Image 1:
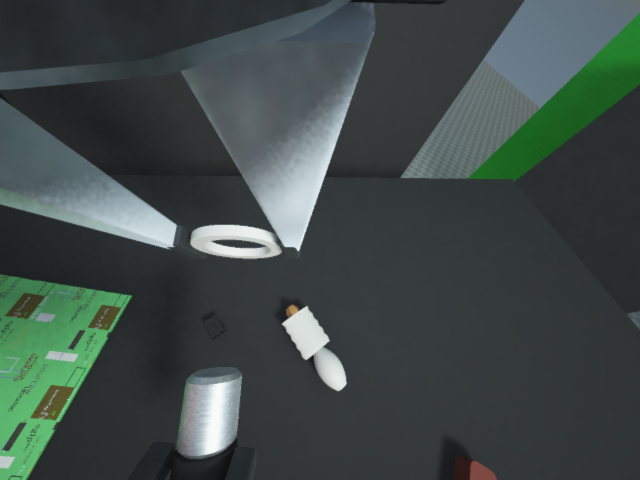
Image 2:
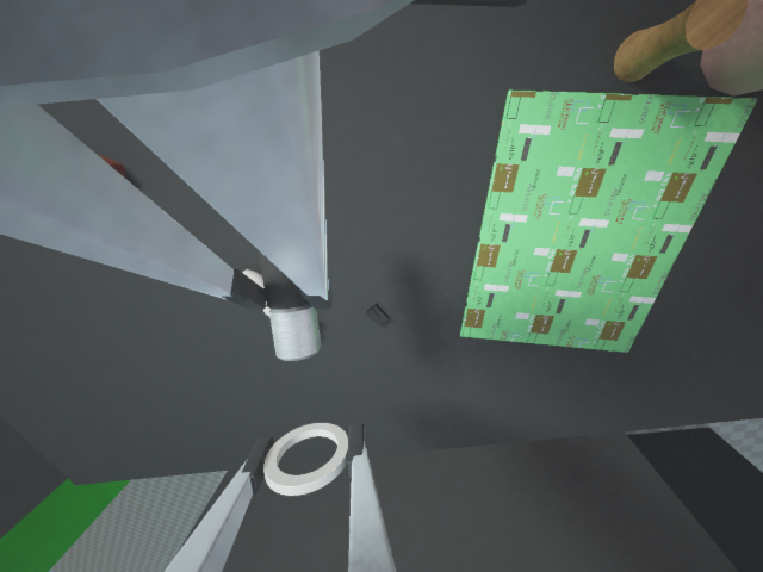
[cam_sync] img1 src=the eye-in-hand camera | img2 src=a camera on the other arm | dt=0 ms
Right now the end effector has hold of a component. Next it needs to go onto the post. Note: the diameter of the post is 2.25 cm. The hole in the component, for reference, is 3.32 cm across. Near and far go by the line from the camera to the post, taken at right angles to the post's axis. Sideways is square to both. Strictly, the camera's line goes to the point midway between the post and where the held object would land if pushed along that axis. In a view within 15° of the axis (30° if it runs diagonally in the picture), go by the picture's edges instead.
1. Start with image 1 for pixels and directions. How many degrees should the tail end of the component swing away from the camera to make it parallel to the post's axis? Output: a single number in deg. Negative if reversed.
0
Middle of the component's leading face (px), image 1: x=239, y=248
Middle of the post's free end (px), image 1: x=215, y=371
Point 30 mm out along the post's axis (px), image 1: x=224, y=302
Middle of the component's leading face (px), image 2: x=307, y=449
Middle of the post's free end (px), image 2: x=299, y=353
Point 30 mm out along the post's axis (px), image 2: x=307, y=406
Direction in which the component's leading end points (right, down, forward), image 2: [-0.09, -0.98, -0.15]
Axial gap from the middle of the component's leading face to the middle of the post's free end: 57.3 mm
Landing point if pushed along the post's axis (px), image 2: x=293, y=352
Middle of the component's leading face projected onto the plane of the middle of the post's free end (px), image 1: x=226, y=370
